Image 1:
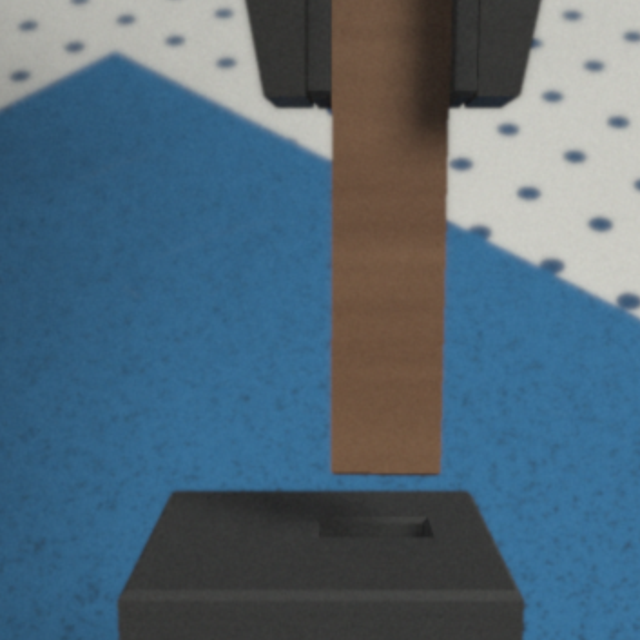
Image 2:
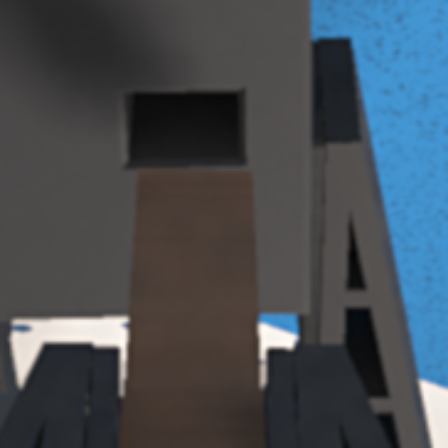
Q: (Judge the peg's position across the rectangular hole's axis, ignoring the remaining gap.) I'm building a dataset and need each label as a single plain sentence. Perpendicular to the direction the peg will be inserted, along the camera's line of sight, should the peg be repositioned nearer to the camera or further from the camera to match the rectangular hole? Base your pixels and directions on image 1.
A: It should be repositioned further from the camera.

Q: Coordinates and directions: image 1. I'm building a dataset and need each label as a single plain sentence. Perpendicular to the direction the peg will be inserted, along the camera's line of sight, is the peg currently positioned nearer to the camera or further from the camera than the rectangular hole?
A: It is positioned nearer to the camera.

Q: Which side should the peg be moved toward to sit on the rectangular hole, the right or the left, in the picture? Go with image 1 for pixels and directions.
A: left
